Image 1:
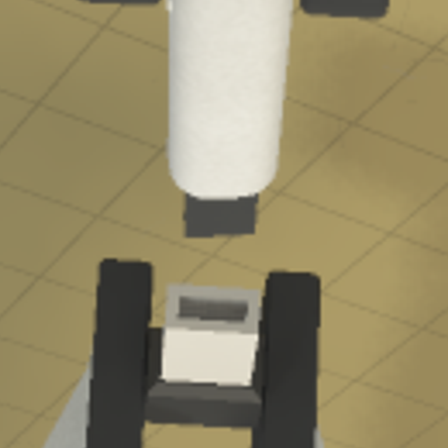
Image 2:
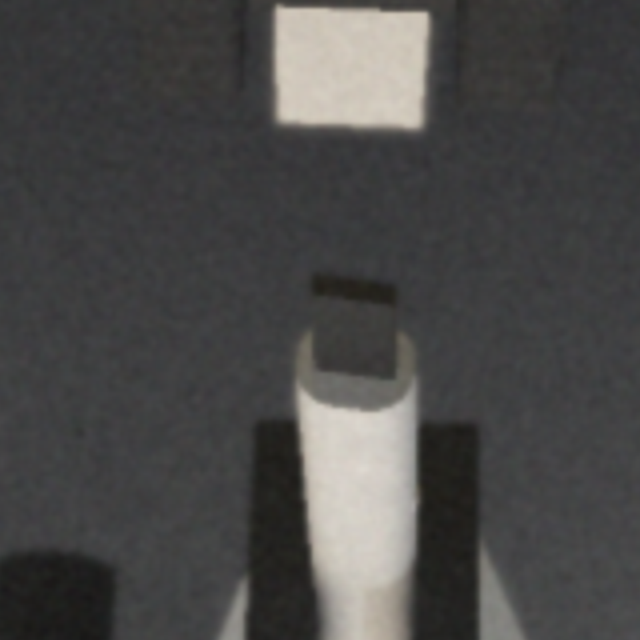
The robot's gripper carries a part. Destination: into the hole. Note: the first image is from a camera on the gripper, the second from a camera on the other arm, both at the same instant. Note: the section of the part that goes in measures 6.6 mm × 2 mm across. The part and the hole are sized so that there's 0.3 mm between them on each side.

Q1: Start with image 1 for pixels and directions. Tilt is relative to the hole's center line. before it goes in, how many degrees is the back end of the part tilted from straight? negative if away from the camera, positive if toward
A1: -2.1°

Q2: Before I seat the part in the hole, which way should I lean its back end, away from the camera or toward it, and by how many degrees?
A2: Toward the camera, by 2.1 degrees.

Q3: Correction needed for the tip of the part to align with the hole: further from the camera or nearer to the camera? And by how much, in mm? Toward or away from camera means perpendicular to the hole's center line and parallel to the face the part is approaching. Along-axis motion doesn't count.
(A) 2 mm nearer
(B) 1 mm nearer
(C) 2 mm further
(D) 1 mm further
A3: C

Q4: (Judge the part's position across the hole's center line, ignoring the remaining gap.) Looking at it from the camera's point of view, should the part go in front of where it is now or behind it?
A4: behind

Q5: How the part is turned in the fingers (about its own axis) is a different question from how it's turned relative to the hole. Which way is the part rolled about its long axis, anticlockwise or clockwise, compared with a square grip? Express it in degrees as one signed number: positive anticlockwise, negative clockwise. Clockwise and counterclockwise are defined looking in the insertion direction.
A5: 7.5

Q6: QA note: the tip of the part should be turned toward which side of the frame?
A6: Left

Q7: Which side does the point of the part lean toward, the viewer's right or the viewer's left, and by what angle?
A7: The viewer's right, 2.0°

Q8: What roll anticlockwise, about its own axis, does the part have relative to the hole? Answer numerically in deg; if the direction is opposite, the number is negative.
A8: 7.5

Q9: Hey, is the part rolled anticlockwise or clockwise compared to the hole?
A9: Anticlockwise
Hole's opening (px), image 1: x=213, y=309
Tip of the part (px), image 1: x=219, y=227
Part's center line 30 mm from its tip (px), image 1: x=228, y=48
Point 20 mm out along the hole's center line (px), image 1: x=224, y=222
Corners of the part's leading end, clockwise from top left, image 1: x=183, y=220, x=253, y=216, x=255, y=234, x=185, y=239
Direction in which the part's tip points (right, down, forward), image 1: [-0.05, 0.39, 0.92]
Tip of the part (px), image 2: x=353, y=288
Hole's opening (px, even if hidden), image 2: x=350, y=93
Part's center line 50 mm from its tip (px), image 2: x=363, y=543
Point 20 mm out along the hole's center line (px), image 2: x=346, y=247
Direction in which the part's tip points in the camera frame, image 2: [0.03, -0.35, -0.94]
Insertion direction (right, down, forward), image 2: [0.06, -0.39, -0.92]
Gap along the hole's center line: 23 mm
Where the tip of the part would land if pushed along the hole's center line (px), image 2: x=357, y=117
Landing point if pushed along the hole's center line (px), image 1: x=206, y=326

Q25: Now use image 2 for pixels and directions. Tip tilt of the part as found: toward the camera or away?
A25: As found, the tip is tilted 2.2° toward the camera.
